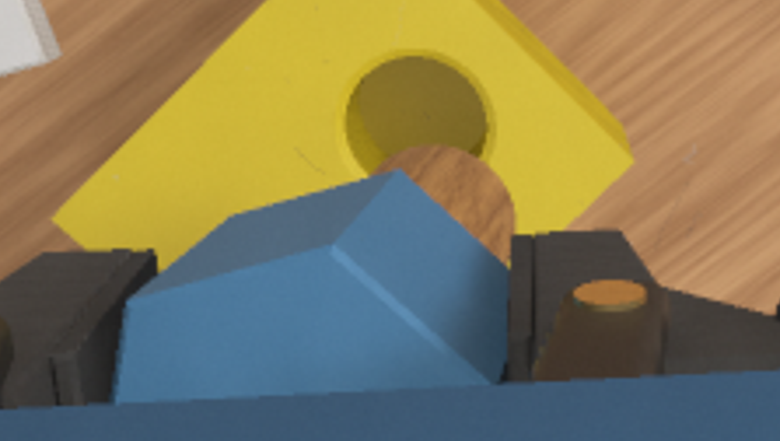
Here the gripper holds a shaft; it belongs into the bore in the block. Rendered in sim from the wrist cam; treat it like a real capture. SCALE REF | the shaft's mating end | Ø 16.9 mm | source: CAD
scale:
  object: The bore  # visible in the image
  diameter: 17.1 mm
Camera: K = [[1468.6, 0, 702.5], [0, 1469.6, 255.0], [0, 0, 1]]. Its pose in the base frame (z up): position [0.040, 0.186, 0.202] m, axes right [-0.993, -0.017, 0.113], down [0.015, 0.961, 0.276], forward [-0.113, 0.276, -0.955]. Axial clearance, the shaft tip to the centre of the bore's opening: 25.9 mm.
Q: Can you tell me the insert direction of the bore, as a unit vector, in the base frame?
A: [0.00, 0.00, -1.00]

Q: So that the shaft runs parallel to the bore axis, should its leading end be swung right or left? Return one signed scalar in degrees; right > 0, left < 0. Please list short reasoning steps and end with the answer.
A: Leading end at (436, 223)
30 mm back along its center line: (380, 309)
If it were straight, that would be at (415, 312)
The difference has a component of 34.9 px left
At about 11.84 px/mm, that's 34.9 / 11.84 = 2.9 mm
Its rear end leans asin(2.9 / 30) = 6° that way, so its leading end points right
Answer: -6

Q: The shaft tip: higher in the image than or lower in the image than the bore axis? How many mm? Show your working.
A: Leading end at (436, 223), bore at (415, 128)
Gap along the axis ≈ 25.9 mm
Pushed straight in, it lands at (449, 169)
Its miss has a component of 42.1 px down in the image
Scale that way ≈ 8.07 px/mm
Offset = 42.1 / 8.07 = 5.2 mm
Answer: lower, 5.2 mm

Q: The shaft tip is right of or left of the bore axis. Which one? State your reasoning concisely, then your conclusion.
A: Leading end at (436, 223), bore at (415, 128)
Gap along the axis ≈ 25.9 mm
Pushed straight in, it lands at (449, 169)
Its miss has a component of 31.3 px right
Scale that way ≈ 8.33 px/mm
Offset = 31.3 / 8.33 = 3.8 mm
Answer: right

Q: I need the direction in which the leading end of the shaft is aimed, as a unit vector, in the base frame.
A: [-0.10, 0.01, -1.00]
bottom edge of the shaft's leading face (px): (440, 299)
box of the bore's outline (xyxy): [343, 58, 486, 196]
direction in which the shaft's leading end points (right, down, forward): [-0.01, -0.27, 0.96]
